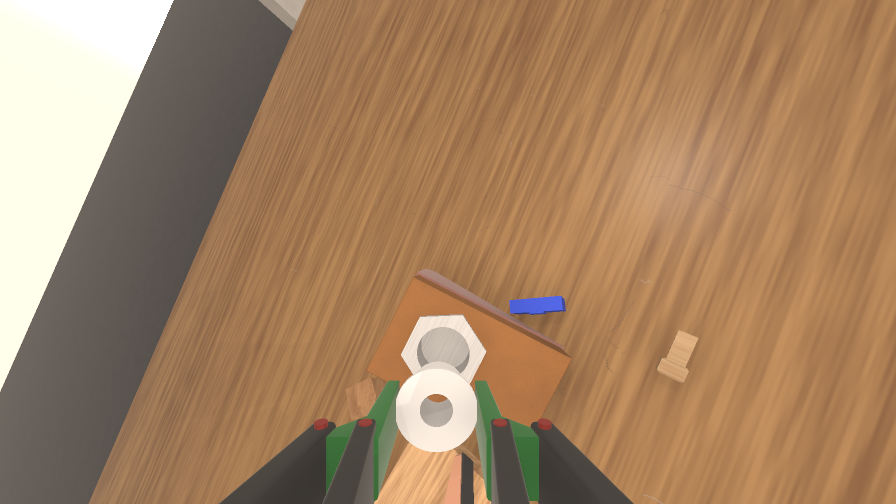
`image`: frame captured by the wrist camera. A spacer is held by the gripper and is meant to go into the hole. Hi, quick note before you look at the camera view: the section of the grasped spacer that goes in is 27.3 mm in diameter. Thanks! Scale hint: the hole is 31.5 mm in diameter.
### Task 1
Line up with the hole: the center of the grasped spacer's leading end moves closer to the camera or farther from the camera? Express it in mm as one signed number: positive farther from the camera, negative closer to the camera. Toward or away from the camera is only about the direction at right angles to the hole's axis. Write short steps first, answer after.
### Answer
Leading end at [438, 388], hole at [443, 353]
Gap along the axis ≈ 26.8 mm
Pushed straight in, it lands at [442, 369]
Its miss has a component of 16.0 px farther from the camera
Scale that way ≈ 1.67 px/mm
Offset = 16.0 / 1.67 = 9.6 mm
=> -9.6
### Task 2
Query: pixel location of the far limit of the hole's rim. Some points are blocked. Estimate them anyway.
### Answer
[437, 378]
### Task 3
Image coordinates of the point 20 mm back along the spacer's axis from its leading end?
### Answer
[436, 406]
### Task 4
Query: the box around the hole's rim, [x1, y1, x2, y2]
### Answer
[417, 327, 469, 379]
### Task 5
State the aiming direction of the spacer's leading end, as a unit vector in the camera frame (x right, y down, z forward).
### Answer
[0.00, 0.00, 1.00]
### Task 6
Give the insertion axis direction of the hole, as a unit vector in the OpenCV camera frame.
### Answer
[0.06, 0.00, 1.00]
